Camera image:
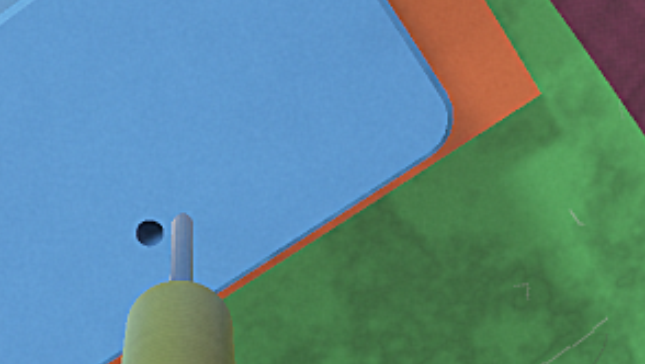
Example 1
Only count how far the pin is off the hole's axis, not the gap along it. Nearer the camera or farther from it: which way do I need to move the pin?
Farther from it.
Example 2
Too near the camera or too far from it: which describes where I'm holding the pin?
Too near the camera.
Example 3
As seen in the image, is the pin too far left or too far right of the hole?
Too far right
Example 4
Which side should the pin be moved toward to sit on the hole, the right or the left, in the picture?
left
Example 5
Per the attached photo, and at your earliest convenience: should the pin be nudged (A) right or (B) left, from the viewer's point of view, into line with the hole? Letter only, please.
B
